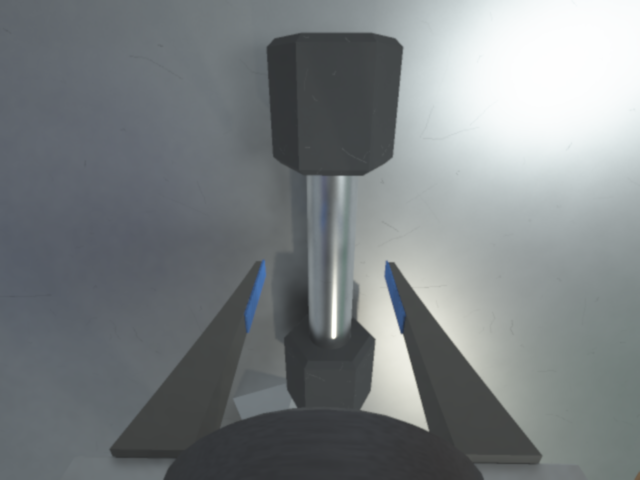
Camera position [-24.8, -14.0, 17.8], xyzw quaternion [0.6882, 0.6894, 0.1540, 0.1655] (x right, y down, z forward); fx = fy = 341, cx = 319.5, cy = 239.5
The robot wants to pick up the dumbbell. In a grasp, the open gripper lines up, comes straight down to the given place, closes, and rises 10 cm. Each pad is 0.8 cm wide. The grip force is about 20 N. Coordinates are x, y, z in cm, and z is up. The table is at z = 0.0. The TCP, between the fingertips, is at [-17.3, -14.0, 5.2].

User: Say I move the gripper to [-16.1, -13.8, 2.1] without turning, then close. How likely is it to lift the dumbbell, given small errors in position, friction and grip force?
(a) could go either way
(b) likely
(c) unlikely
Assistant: b

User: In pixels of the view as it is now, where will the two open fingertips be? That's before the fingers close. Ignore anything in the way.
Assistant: [279, 257] and [376, 257]

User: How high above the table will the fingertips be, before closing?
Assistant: 2.1 cm

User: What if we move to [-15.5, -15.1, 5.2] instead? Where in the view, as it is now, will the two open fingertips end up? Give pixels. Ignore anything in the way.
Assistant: [242, 302] and [355, 303]

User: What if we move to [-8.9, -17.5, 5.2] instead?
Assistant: [211, 401] and [306, 402]

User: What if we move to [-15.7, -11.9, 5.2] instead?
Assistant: [313, 299] and [427, 300]

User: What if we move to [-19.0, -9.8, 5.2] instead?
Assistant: [366, 231] and [493, 232]

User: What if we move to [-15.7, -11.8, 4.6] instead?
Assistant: [316, 290] and [427, 291]

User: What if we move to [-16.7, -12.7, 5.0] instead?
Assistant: [294, 275] and [410, 276]

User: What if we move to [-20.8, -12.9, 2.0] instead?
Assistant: [293, 168] and [403, 169]
